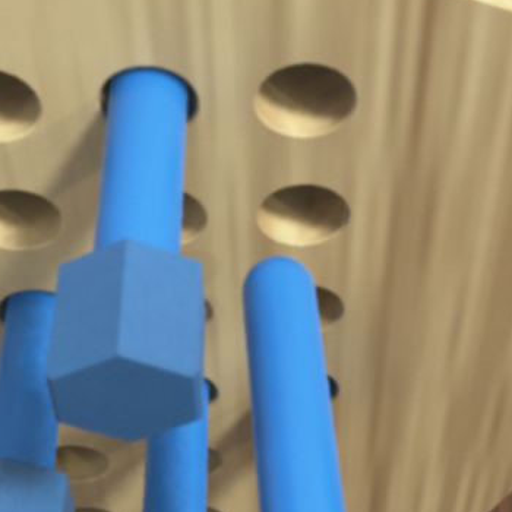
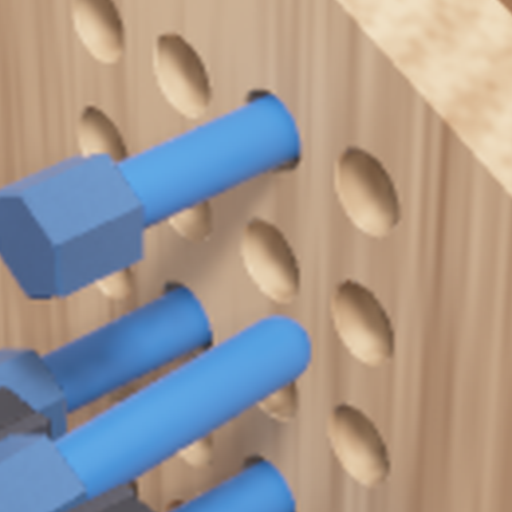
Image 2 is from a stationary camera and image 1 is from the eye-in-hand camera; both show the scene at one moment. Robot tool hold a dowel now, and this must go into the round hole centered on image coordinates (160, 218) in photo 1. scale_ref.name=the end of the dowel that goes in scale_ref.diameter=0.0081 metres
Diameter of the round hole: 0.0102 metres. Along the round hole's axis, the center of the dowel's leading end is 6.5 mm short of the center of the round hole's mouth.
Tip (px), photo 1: (275, 264)
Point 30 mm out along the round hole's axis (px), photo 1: (146, 452)
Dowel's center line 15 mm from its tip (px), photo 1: (287, 378)
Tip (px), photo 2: (301, 336)
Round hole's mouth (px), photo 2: (270, 260)
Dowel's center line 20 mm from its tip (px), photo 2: (174, 412)
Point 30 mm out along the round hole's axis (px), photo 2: (71, 359)
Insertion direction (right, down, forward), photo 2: [0.77, -0.36, 0.52]
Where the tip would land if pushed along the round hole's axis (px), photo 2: (342, 314)
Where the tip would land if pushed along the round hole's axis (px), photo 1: (274, 219)
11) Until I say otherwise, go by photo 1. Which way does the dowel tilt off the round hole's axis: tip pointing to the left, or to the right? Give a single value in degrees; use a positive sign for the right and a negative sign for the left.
-4
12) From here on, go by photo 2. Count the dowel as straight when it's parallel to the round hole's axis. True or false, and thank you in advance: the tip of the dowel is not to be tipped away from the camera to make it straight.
True
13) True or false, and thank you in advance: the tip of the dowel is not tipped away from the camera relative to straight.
False
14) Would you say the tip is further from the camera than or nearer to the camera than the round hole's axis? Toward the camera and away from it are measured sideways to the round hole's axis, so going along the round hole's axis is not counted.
Nearer
